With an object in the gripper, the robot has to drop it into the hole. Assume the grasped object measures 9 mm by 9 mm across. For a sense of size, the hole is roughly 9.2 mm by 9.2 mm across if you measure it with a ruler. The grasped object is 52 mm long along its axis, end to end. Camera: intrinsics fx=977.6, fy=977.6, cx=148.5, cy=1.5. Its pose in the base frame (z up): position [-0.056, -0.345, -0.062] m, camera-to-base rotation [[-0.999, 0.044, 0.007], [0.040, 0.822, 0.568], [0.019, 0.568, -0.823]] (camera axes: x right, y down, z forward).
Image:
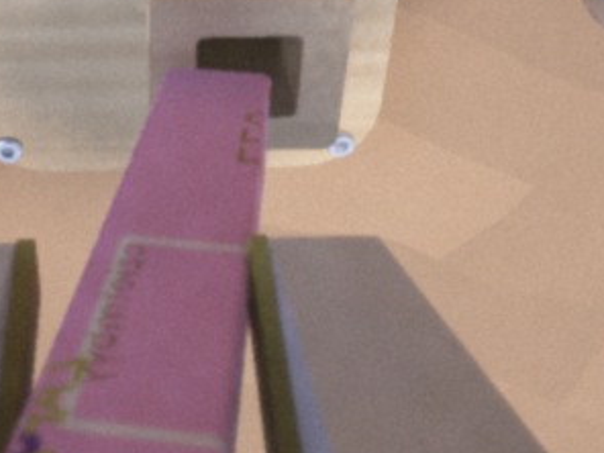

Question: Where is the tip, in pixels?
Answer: (216, 119)
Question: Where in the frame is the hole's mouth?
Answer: (247, 78)
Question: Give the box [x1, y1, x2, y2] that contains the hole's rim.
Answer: [194, 35, 304, 119]
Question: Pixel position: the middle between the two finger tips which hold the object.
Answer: (142, 263)
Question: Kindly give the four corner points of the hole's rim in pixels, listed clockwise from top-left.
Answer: (196, 37), (304, 35), (296, 117), (194, 119)
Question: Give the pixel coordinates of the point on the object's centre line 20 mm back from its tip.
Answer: (188, 232)
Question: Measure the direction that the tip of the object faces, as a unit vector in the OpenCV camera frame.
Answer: [0.16, -0.27, 0.95]
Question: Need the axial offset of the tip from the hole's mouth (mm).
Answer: 2.3
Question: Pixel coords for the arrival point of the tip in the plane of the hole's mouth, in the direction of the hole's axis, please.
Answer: (214, 102)
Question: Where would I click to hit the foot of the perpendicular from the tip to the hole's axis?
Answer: (250, 95)
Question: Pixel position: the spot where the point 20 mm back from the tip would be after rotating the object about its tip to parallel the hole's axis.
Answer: (237, 308)
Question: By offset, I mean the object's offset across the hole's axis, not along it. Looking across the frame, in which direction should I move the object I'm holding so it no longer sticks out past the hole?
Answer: To the right.
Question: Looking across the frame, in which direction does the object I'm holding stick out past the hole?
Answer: To the left.
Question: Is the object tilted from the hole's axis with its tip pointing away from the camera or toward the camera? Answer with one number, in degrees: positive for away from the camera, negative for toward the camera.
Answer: +20
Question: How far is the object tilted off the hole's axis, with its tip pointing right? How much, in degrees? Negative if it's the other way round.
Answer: +7
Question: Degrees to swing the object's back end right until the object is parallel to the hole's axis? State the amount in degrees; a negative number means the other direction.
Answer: +7
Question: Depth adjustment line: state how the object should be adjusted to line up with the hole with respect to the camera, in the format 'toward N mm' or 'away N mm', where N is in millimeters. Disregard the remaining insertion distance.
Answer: toward 2.2 mm
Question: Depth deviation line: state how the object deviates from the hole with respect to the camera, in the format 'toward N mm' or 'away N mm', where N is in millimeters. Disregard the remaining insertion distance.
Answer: away 2.2 mm
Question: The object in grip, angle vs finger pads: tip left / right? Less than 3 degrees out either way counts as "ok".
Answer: Right
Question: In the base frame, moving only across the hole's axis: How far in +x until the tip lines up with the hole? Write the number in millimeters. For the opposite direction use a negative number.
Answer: -3.0
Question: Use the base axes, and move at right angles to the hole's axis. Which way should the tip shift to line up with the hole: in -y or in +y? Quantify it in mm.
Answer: 2.5 mm -y
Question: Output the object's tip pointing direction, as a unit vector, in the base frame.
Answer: [-0.16, 0.32, -0.93]
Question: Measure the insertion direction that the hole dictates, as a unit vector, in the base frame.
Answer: [0.00, 0.00, -1.00]
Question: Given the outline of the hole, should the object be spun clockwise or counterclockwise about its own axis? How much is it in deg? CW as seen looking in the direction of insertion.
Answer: 0 degrees
